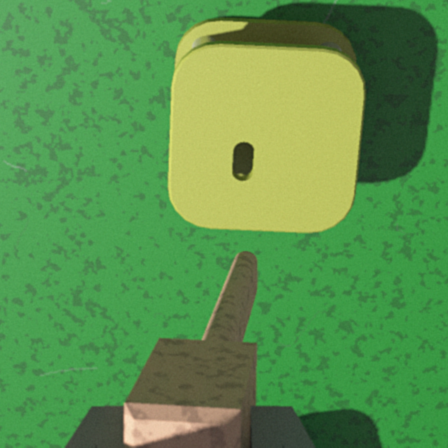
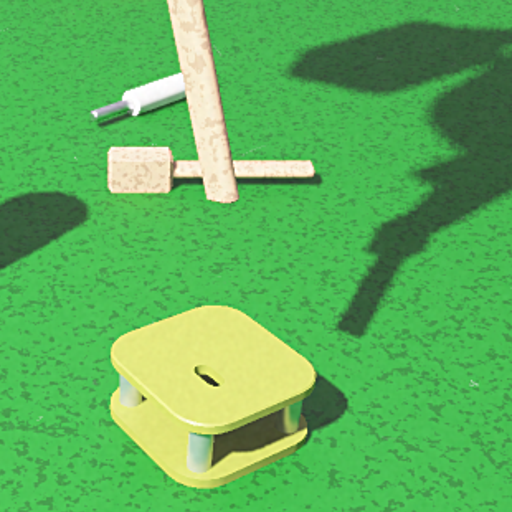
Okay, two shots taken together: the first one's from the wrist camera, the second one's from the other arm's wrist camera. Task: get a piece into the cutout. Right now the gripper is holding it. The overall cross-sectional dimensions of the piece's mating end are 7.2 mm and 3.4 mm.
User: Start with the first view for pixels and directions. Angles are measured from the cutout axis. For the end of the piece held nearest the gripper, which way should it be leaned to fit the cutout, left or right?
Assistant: right

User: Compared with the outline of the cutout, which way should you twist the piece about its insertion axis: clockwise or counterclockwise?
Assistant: Twist it clockwise.

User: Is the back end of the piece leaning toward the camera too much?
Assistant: Yes

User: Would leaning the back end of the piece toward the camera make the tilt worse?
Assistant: Yes

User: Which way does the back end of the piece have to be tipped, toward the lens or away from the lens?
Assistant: Away from the lens
